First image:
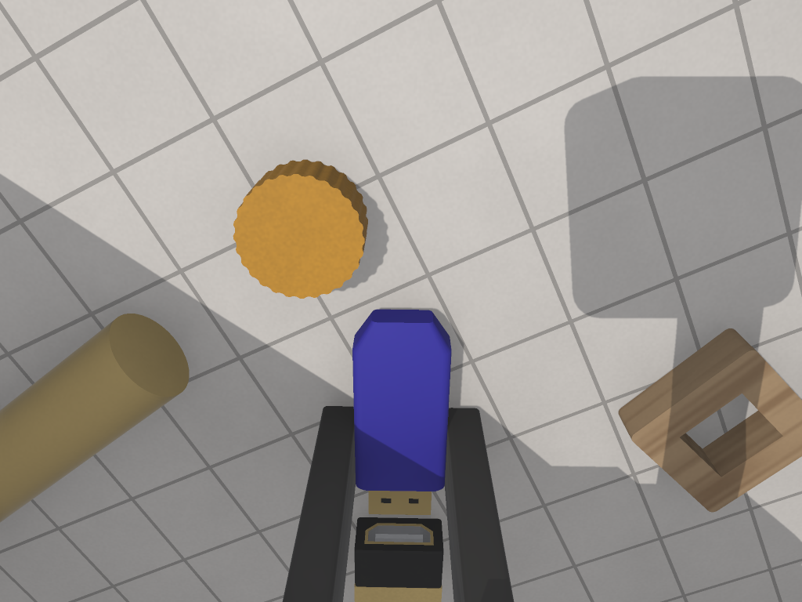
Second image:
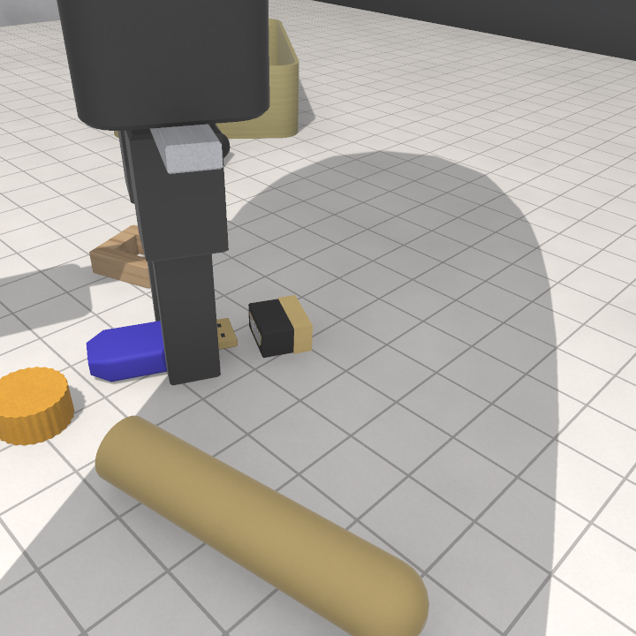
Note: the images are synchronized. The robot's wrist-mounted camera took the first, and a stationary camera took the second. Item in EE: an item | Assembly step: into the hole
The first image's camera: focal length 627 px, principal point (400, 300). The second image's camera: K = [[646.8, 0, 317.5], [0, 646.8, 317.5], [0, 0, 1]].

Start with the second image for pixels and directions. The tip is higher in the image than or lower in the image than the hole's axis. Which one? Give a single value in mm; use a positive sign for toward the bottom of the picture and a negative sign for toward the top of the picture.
-0.2

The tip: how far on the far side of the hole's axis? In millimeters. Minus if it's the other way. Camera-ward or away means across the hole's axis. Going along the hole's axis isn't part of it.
-0.1

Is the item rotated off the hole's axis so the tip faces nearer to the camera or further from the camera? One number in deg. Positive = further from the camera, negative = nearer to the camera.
0

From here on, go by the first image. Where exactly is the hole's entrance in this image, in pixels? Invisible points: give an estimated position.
(399, 533)

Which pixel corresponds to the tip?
(399, 508)

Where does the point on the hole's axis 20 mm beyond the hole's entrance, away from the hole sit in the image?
(400, 466)

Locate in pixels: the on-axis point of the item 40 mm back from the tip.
(401, 356)

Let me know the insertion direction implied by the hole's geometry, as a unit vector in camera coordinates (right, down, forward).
[-0.02, 0.90, 0.43]

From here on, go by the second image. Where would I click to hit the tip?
(233, 333)

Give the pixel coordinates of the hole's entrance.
(255, 330)

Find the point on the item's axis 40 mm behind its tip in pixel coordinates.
(116, 353)

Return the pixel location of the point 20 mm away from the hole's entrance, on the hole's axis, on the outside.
(199, 339)

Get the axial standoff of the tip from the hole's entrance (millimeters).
8.0 mm

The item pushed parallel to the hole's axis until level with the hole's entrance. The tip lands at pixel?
(255, 329)

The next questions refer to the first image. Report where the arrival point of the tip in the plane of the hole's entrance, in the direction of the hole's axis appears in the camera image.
(399, 534)
